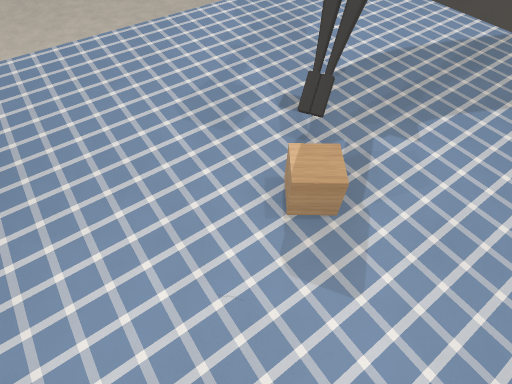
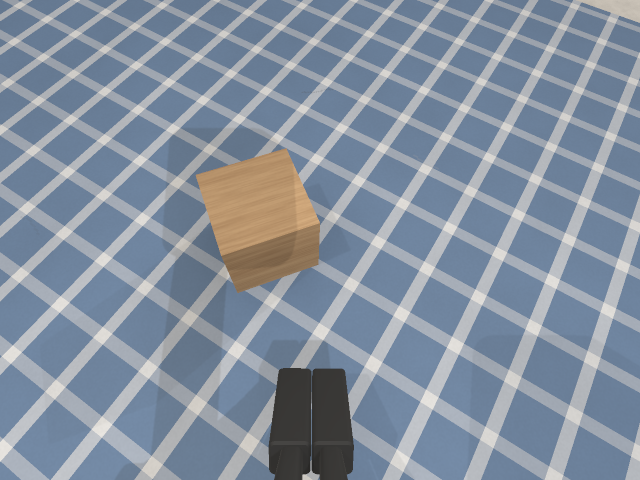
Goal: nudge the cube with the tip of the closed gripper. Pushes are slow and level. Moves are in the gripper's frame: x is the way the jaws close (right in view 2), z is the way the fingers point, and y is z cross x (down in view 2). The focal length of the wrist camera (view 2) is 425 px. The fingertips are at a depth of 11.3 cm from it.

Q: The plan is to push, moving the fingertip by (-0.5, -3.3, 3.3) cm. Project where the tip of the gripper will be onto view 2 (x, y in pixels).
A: (297, 228)

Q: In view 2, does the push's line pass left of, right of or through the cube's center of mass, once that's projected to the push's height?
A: Right of it

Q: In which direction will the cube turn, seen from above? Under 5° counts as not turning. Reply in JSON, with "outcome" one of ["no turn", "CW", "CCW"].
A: {"outcome": "CCW"}
